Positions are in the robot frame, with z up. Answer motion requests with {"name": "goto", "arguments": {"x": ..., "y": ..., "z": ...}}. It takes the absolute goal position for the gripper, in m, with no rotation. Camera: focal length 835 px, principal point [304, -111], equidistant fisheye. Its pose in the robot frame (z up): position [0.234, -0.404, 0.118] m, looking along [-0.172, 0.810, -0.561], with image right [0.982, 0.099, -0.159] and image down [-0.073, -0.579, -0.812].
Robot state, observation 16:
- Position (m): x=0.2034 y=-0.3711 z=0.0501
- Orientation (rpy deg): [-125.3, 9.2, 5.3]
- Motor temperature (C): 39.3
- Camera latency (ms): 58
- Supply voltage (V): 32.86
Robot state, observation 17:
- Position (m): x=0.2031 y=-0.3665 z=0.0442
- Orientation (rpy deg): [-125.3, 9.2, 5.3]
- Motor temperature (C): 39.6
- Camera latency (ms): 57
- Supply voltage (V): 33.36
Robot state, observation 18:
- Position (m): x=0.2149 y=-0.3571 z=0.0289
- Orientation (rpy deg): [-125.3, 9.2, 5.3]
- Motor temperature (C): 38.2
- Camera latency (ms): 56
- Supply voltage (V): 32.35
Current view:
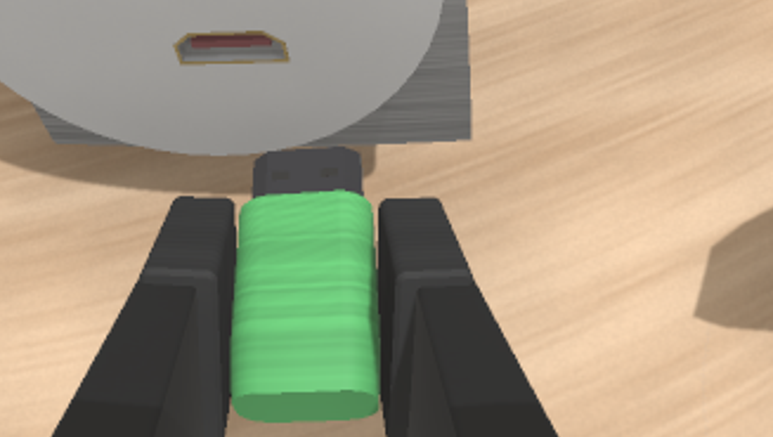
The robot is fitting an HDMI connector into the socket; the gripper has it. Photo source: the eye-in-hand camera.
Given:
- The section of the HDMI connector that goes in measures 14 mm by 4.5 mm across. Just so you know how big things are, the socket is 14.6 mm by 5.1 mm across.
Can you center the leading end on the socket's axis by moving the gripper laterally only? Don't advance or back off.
{"name": "goto", "arguments": {"x": 0.2047, "y": -0.3571, "z": 0.0387}}
